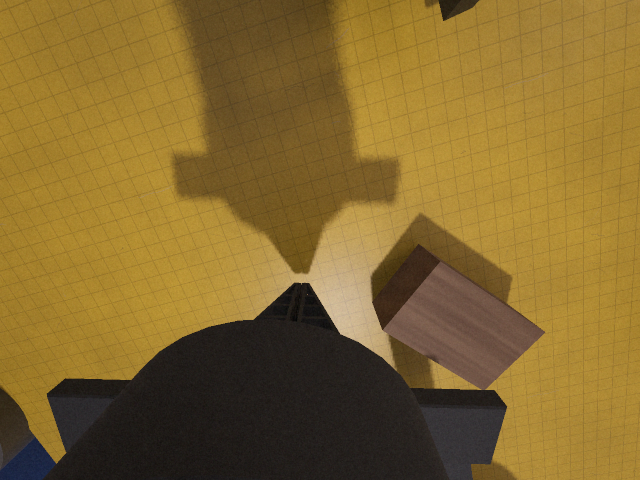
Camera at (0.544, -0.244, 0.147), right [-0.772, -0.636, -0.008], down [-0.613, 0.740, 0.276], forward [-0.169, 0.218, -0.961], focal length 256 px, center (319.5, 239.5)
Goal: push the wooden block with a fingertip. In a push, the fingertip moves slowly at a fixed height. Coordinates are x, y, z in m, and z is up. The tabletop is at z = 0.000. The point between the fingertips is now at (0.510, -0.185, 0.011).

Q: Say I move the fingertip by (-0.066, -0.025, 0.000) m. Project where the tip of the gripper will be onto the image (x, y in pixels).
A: (411, 321)

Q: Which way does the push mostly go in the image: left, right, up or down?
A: right

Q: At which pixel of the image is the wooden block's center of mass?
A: (450, 315)

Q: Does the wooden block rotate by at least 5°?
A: Yes
